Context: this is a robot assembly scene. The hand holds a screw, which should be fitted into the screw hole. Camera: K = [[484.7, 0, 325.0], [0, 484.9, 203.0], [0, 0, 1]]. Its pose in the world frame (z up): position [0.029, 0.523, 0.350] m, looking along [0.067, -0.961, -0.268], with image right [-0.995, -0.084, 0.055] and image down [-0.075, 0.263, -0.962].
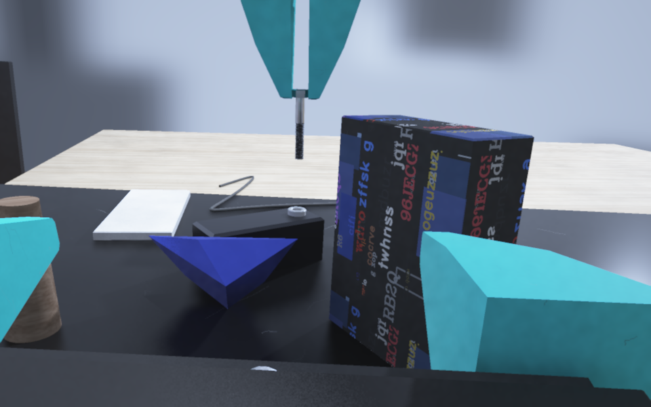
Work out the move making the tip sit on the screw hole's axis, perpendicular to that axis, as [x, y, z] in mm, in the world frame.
[0.1, 0.0, 0.0]
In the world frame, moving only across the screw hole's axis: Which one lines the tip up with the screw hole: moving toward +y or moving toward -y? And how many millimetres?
0.0 mm
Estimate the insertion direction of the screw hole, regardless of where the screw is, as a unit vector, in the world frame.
[0.00, 0.00, -1.00]
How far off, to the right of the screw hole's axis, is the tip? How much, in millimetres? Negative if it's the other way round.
0.1
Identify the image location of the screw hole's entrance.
(296, 209)
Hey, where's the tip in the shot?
(299, 158)
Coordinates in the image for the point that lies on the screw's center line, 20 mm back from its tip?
(299, 121)
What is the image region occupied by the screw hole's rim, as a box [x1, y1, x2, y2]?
[291, 207, 301, 210]
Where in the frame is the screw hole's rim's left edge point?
(291, 208)
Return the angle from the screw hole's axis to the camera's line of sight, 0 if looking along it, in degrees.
74
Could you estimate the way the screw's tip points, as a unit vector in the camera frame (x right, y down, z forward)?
[-0.03, 0.96, 0.28]
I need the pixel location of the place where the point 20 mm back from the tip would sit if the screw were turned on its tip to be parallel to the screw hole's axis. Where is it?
(300, 121)
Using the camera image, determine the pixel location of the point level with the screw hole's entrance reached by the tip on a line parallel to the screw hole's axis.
(297, 209)
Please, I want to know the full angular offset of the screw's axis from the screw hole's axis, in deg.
1
